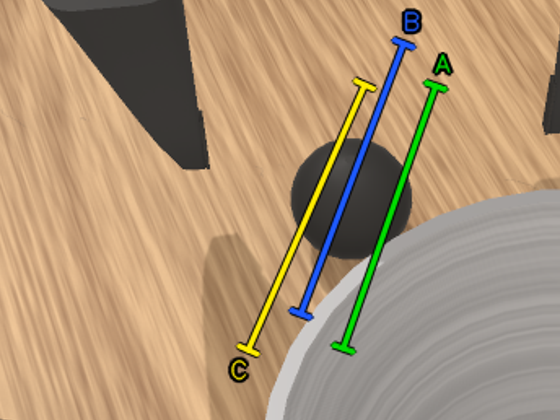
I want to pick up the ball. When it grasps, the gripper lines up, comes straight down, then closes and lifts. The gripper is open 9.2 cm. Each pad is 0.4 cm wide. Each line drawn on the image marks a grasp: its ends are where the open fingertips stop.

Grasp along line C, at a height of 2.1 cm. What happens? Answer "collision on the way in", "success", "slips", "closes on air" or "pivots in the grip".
slips
